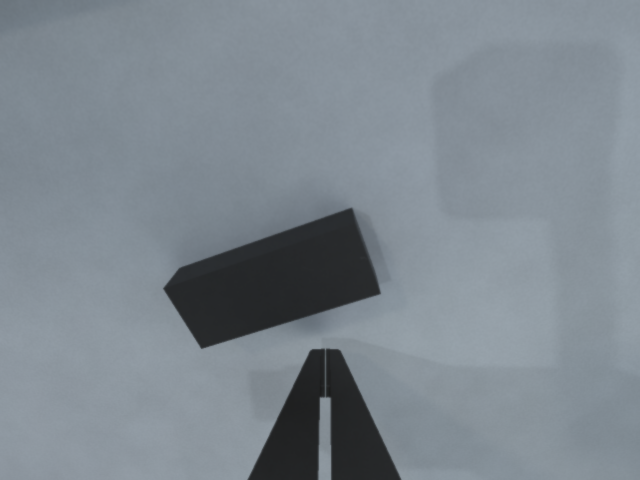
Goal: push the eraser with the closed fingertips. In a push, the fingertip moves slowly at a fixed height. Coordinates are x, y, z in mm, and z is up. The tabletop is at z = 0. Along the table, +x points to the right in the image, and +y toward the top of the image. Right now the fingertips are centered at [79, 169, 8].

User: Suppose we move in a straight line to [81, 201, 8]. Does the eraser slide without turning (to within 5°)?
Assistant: No.

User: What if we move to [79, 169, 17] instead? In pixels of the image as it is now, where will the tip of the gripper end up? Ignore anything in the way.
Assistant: [325, 375]

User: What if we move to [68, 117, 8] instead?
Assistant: [297, 461]
